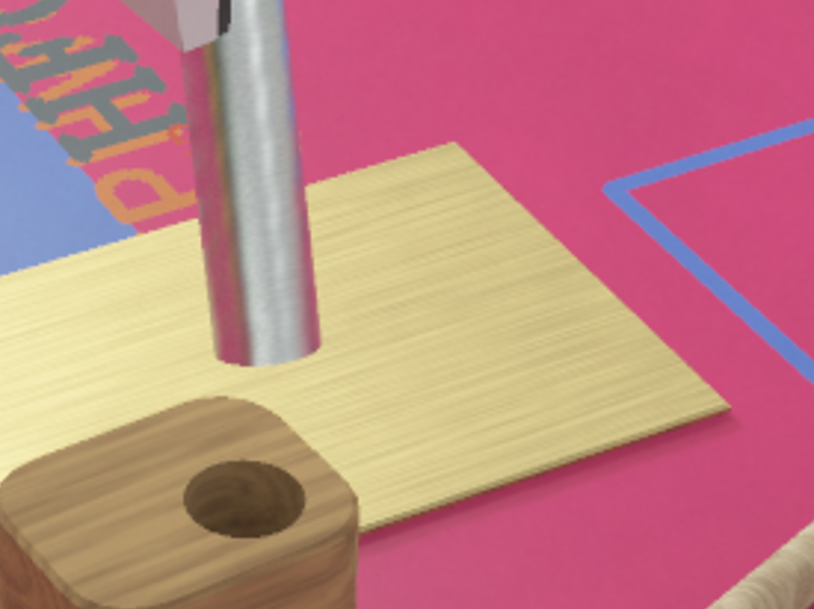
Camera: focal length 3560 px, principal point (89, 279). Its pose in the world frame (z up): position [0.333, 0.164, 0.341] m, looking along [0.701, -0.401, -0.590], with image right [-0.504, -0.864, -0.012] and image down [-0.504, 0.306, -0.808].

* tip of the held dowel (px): (268, 348)
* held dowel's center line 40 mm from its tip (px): (234, 42)
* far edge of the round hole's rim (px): (245, 460)
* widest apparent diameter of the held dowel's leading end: 108 px
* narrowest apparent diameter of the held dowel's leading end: 34 px
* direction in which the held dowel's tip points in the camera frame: [0.12, 0.95, 0.29]
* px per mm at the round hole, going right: 7.6
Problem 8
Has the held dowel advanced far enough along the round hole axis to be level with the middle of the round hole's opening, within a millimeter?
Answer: no
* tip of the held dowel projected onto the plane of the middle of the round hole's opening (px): (264, 512)
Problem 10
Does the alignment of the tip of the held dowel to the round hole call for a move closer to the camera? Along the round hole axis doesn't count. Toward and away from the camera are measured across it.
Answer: no
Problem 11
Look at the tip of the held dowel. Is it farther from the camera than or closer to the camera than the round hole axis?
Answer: closer
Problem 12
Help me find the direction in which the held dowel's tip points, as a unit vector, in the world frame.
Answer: [-0.34, 0.07, -0.94]
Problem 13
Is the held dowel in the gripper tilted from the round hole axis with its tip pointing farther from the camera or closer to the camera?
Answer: closer
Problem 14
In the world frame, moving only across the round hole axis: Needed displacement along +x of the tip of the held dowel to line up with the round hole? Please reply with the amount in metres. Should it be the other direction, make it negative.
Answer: 0.0037
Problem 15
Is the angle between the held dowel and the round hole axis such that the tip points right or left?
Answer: right
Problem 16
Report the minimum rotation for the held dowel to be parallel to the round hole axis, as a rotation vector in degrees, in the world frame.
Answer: [-4, -20, 0]
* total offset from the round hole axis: 0.0037 m
